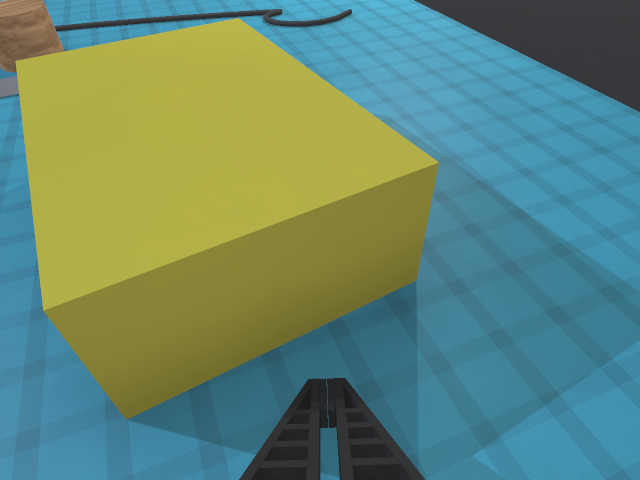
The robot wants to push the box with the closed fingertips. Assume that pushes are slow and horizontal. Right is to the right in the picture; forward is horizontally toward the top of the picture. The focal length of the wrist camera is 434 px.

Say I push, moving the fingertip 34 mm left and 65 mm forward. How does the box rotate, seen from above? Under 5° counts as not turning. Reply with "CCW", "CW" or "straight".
straight

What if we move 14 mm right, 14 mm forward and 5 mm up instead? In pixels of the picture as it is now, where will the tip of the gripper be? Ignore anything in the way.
(362, 346)

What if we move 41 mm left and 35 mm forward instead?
(229, 311)
